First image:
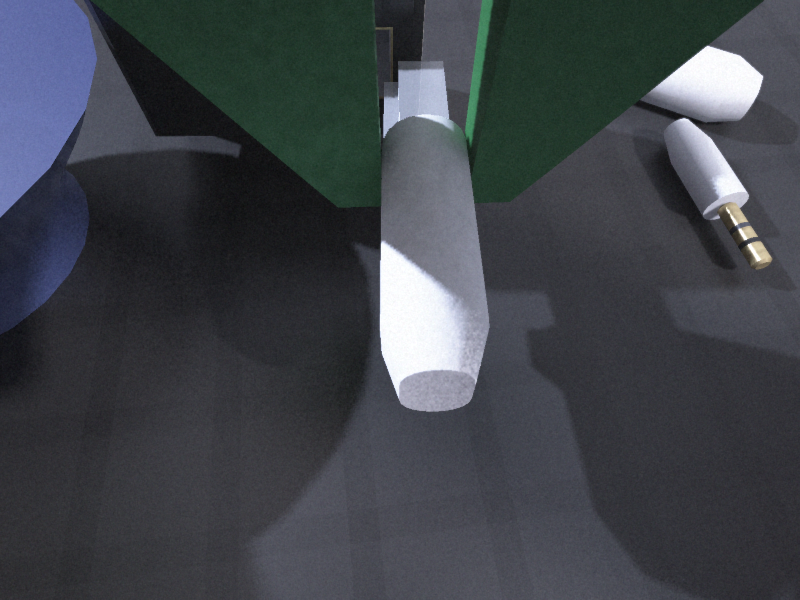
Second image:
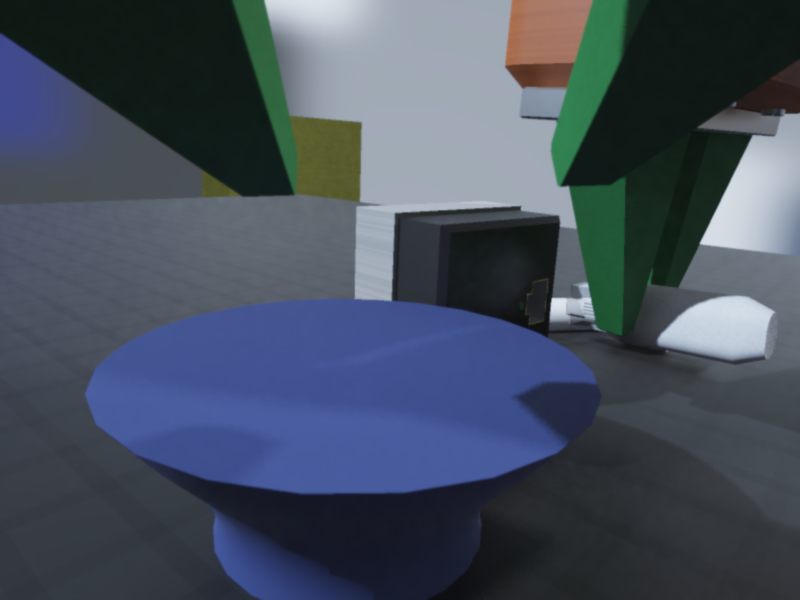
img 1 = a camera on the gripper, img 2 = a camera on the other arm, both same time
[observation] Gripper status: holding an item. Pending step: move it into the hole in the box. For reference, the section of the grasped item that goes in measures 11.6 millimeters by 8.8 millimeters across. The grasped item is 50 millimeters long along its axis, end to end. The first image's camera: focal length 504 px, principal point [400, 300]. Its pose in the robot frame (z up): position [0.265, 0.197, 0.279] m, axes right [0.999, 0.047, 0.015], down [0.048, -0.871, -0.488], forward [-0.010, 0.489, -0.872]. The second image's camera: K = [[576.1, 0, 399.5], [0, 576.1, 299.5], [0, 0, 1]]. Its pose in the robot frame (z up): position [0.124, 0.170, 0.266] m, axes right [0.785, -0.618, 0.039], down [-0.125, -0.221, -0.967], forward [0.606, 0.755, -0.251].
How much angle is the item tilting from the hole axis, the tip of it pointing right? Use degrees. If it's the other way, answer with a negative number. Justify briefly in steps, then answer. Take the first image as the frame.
Tip at [419, 95]
30 mm back along its center line: [427, 243]
If it were straight, that would be at [430, 253]
The difference has a component of 3.1 px left
At about 7.94 px/mm, that's 3.1 / 7.94 = 0.4 mm
Its back end leans asin(0.4 / 30) = 1° that way, so its tip points right
So: 1
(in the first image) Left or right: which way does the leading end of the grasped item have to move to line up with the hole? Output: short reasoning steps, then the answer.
Tip at [419, 95], hole at [368, 65]
Gap along the axis ≈ 7.5 mm
Pushed straight in, it lands at [417, 64]
Its miss has a component of 48.8 px right
Scale that way ≈ 6.1 px/mm
Offset = 48.8 / 6.1 = 8.0 mm
So: left
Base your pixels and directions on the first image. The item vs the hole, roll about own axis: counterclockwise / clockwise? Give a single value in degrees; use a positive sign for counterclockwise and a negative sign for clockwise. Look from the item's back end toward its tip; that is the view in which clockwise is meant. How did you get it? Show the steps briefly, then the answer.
Across its tip, its midline runs from [391, 95] to [447, 94]
Matched to the hole, that would run from [391, 95] to [447, 95]
So it's rolled about 1° counterclockwise
So: 1
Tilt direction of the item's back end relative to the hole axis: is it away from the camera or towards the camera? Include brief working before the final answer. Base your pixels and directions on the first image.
If it were straight, the item would be seen about 39° from end-on
It's seen about 35° from end-on
Its back end leans 39 - 35 = 4° towards the camera, so its tip points away from the camera
So: towards
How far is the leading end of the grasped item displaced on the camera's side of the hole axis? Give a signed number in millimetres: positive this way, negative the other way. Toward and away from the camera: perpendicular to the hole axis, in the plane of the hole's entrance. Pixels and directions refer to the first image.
-0.2
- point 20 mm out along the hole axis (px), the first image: [368, 154]
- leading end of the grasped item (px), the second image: [576, 303]
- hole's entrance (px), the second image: [538, 301]
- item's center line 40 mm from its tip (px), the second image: [725, 328]
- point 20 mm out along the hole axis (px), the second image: [602, 317]
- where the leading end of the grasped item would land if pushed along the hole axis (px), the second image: [554, 297]
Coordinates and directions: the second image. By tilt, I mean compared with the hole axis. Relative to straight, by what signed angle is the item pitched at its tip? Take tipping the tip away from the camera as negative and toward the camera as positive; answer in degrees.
-2°
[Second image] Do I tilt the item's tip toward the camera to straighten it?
Yes.
